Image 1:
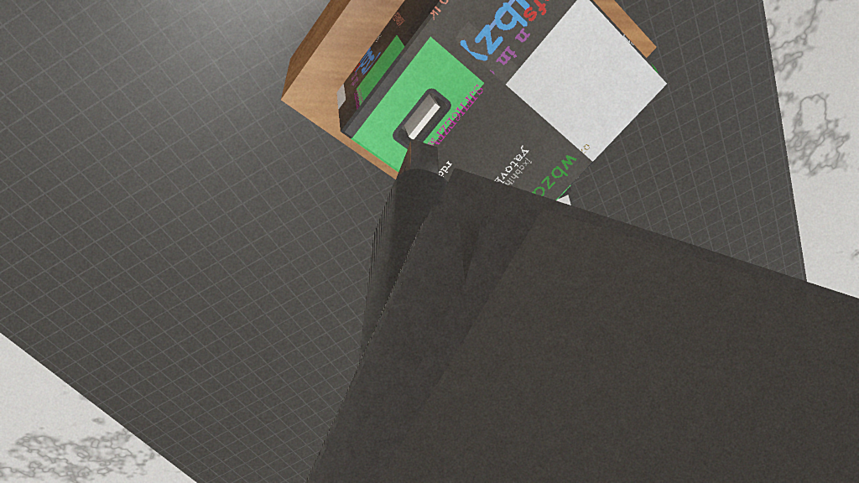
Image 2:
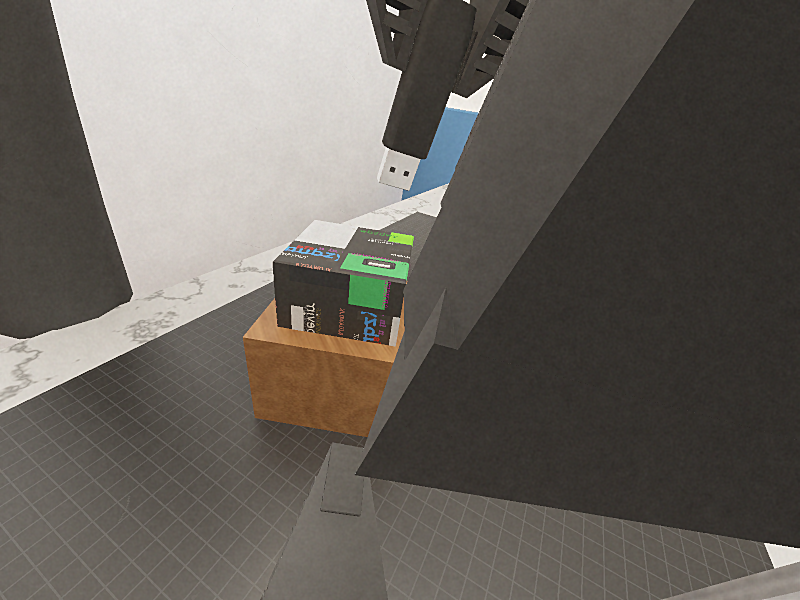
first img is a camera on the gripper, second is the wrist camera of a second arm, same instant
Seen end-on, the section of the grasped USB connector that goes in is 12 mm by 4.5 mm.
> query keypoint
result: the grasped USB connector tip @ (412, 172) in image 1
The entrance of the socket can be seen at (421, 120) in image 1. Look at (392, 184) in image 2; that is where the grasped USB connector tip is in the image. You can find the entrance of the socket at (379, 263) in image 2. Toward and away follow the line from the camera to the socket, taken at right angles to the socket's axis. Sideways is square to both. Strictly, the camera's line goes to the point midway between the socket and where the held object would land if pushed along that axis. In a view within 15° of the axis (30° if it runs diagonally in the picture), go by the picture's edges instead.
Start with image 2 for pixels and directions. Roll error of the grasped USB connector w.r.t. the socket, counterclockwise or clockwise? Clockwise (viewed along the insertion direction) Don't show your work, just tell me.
counterclockwise
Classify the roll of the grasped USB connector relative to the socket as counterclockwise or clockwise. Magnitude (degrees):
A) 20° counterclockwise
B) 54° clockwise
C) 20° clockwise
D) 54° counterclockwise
A
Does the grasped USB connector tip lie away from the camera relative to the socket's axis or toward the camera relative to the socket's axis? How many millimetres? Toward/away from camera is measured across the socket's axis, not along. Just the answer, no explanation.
7.5 mm toward
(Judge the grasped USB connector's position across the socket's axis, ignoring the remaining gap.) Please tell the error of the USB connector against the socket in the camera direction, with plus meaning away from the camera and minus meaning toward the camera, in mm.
-7.5 mm
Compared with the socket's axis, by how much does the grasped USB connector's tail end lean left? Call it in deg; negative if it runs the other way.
-12
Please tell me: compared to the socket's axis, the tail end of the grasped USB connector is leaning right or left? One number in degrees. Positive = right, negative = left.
+12
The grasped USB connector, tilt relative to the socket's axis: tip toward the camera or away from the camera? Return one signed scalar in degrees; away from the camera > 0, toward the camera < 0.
+3
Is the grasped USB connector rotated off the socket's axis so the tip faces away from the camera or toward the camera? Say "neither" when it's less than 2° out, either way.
away
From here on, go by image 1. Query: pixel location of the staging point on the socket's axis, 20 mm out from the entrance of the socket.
(437, 152)
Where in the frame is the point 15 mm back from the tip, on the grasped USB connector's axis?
(410, 226)
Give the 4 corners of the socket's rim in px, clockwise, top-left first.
(430, 91), (448, 105), (412, 148), (395, 135)
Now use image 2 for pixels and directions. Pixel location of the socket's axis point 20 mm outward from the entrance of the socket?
(384, 220)
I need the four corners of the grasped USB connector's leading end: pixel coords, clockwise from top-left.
(376, 178), (406, 186), (409, 191), (378, 182)
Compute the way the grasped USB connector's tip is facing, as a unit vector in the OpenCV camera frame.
[-0.33, 0.77, 0.54]
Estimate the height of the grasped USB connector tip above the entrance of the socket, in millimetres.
36.0
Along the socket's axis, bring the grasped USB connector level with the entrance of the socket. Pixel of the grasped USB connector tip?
(382, 272)
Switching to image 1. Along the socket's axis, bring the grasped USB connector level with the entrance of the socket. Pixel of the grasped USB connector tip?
(389, 110)
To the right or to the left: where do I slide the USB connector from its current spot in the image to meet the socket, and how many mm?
To the right, 5.6 mm
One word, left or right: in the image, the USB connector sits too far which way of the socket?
left
